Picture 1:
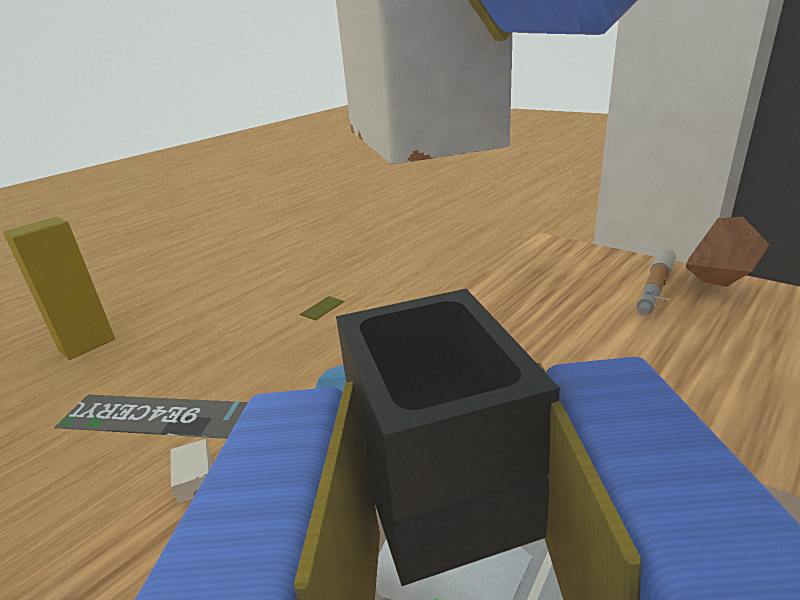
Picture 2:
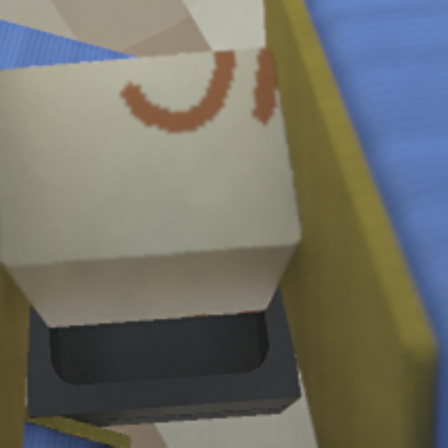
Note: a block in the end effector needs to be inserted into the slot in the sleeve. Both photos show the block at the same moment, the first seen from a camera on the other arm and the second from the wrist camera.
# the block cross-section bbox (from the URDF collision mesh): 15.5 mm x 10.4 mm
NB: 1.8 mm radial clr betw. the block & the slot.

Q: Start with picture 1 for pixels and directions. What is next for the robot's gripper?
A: It's lined up and straight, so guide it straight in.

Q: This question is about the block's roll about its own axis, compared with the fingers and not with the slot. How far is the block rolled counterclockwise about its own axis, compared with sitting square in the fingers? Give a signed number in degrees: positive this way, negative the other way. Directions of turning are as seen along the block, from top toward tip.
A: 0
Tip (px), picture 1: x=422, y=137
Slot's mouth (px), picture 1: x=433, y=347
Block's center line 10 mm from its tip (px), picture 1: x=415, y=14
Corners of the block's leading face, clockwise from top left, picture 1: x=349, y=131, x=444, y=118, x=512, y=146, x=391, y=165
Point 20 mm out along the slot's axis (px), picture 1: x=424, y=173
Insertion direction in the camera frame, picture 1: [0.07, 0.87, 0.49]
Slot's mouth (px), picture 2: x=153, y=291
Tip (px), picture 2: x=149, y=240
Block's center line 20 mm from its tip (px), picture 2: x=142, y=169
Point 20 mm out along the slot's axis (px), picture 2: x=149, y=249
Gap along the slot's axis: 23.3 mm
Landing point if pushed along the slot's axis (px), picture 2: x=153, y=291
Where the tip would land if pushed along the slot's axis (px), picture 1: x=433, y=347
